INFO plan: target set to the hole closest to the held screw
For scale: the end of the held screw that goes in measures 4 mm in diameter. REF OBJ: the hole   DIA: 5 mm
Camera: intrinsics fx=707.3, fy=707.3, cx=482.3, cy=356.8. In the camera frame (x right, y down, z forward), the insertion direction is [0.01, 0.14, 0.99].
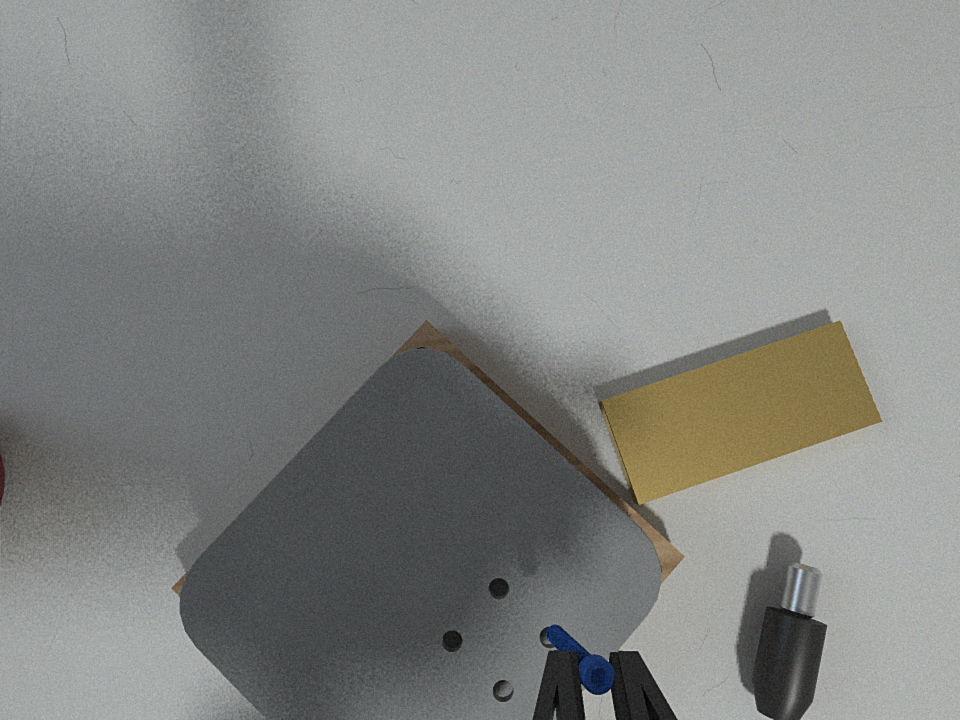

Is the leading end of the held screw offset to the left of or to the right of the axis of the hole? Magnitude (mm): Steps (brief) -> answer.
Tip at [554, 633], hole at [549, 637]
Gap along the axis ≈ 14.9 mm
Pushed straight in, it lands at [548, 618]
Its miss has a component of 0.9 px to the left
Scale that way ≈ 4.19 px/mm
Offset = 0.9 / 4.19 = 0.2 mm
Final answer: 0.2 mm left
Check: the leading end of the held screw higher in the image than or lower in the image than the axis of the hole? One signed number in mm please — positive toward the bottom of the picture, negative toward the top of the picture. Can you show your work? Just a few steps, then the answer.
Tip at [554, 633], hole at [549, 637]
Gap along the axis ≈ 14.9 mm
Pushed straight in, it lands at [548, 618]
Its miss has a component of 19.0 px toward the top of the picture
Scale that way ≈ 4.37 px/mm
Offset = 19.0 / 4.37 = 4.3 mm
Final answer: -4.3
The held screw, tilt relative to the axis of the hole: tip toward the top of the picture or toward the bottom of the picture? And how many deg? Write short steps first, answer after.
Tip at [554, 633]
20 mm back along its center line: [582, 660]
If it were straight, that would be at [564, 658]
The difference has a component of 2.5 px toward the bottom of the picture
At about 5.51 px/mm, that's 2.5 / 5.51 = 0.5 mm
Its back end leans asin(0.5 / 20) = 1° that way, so its tip points toward the top of the picture
Final answer: 1° up
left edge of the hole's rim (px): [539, 637]
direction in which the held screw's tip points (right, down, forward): [-0.17, 0.12, 0.98]
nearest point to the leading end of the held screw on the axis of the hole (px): [555, 654]
